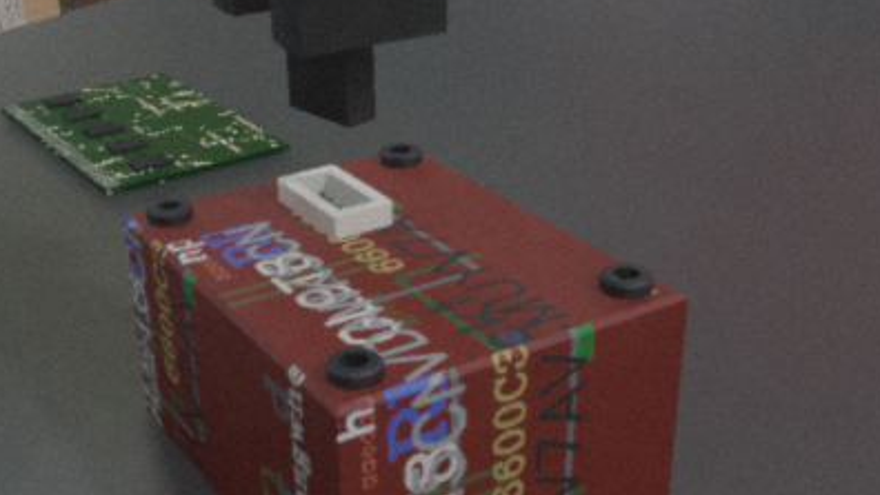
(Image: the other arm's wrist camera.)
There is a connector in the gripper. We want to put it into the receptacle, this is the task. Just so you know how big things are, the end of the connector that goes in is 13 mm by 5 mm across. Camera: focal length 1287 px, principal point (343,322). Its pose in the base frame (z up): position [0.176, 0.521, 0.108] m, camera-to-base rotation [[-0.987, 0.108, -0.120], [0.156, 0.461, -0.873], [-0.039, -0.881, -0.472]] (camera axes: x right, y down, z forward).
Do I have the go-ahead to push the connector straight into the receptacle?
Not yet. Roll the connector 10° clockwise, as seen from its back end. Then guide it straight in.
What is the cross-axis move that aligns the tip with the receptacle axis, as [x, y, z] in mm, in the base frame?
[0.2, -0.3, 0.0]
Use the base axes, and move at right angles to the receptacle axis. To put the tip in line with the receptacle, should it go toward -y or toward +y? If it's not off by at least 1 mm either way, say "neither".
neither
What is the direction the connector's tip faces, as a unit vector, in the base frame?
[0.00, 0.00, -1.00]
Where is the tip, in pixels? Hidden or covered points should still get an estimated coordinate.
(331,113)
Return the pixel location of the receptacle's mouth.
(333,189)
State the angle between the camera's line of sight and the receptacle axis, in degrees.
68°
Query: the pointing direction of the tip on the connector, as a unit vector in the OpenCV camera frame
[0.04, 0.88, 0.47]
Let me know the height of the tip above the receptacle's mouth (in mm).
11.6 mm
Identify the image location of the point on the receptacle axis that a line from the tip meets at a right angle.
(330,113)
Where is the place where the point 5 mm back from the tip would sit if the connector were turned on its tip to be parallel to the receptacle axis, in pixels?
(330,79)
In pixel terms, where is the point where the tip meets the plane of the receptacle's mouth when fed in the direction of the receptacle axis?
(335,190)
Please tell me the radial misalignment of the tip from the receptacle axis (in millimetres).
0.4 mm
